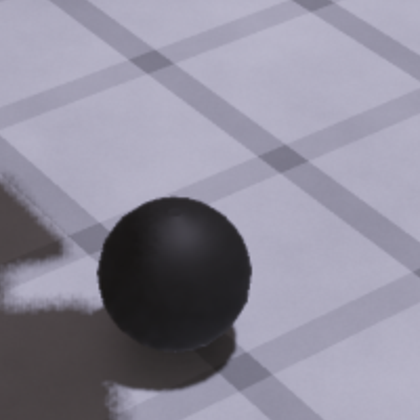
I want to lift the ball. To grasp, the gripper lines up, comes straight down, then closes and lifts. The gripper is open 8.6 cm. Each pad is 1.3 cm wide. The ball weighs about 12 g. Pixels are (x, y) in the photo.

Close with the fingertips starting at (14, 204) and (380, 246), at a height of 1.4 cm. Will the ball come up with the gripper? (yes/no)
no
